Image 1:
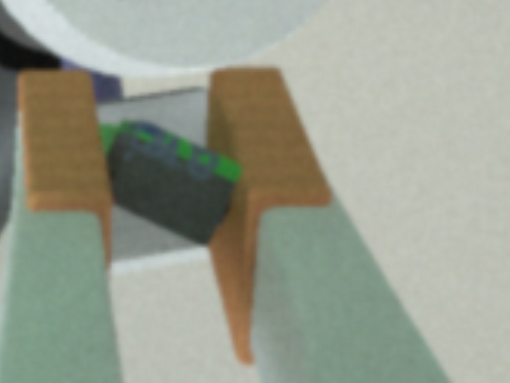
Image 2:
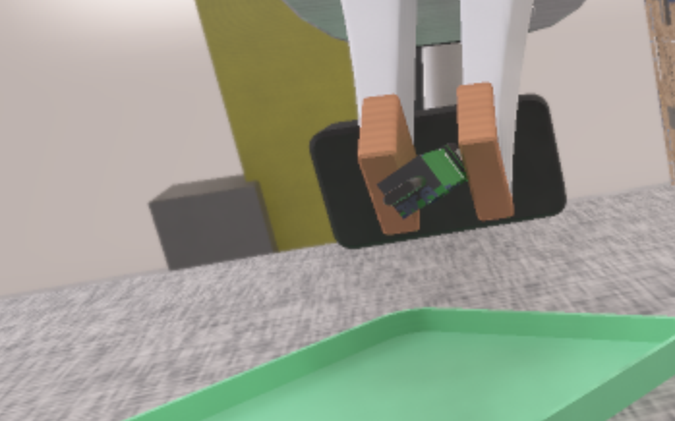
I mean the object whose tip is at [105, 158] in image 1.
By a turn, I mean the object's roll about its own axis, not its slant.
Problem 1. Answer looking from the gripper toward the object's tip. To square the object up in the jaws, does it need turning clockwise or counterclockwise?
counterclockwise

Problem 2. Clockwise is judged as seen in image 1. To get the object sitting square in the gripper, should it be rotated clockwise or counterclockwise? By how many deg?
26° counterclockwise
